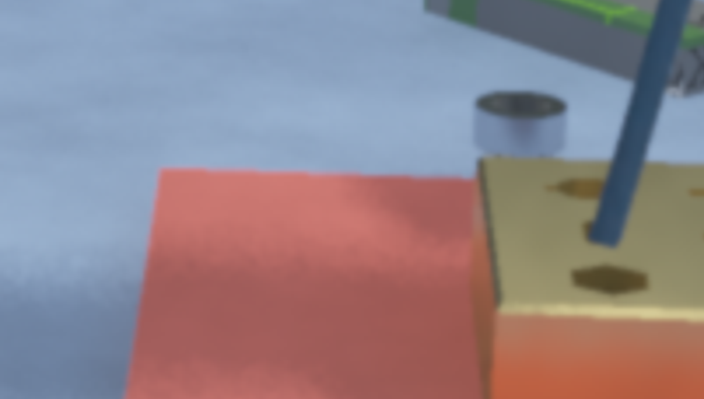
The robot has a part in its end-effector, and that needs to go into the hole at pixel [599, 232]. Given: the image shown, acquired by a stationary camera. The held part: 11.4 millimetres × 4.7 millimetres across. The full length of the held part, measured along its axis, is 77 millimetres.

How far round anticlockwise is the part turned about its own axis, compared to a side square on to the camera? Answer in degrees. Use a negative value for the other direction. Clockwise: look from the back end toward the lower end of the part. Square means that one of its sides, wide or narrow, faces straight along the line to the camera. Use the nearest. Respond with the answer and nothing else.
-4
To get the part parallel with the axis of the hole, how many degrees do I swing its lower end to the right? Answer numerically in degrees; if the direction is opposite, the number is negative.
+12
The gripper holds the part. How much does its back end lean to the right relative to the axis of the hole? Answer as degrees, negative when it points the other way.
+12
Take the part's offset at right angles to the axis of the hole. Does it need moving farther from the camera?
Yes.
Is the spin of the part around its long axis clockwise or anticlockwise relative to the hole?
clockwise
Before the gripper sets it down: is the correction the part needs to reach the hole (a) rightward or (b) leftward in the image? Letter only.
b
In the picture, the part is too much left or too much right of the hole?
Too much right
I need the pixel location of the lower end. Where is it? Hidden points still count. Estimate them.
[605, 237]
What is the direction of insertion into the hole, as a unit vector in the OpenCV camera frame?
[-0.01, 0.95, 0.31]
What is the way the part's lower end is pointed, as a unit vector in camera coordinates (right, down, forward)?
[-0.23, 0.94, 0.25]
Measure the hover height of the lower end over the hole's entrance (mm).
7.4
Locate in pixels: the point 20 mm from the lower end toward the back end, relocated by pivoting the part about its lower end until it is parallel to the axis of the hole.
[613, 119]
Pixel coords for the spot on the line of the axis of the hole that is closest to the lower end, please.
[602, 190]
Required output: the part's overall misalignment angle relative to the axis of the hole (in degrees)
13
